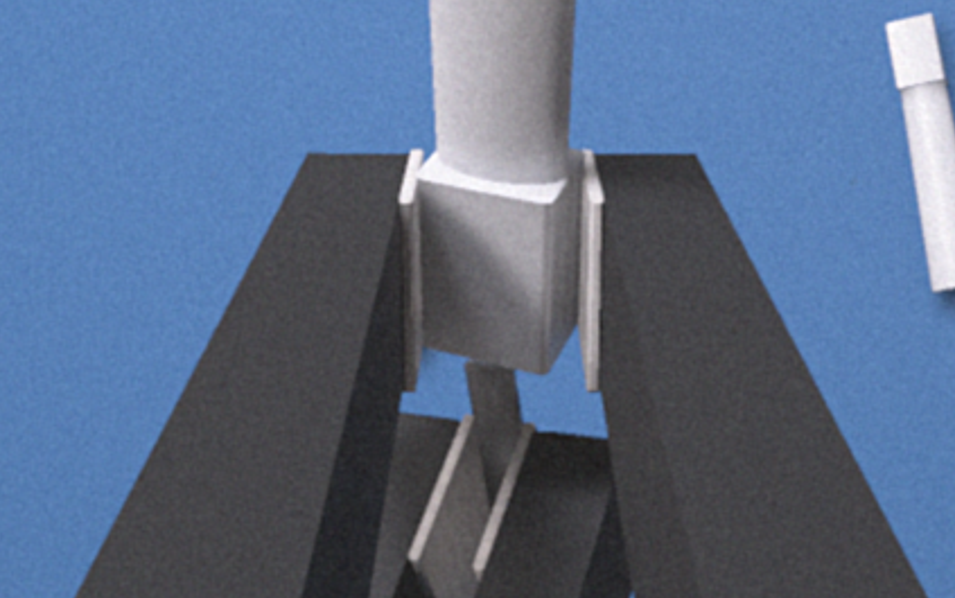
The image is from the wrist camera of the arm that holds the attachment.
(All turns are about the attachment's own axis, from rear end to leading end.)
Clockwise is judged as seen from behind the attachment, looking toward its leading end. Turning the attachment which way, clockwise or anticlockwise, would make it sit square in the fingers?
Anticlockwise
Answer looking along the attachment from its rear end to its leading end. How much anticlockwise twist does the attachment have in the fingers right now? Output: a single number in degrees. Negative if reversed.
-21
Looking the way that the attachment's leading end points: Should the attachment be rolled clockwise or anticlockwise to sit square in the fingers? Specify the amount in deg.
21° anticlockwise
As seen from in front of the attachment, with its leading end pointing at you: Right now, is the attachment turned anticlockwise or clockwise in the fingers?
Anticlockwise
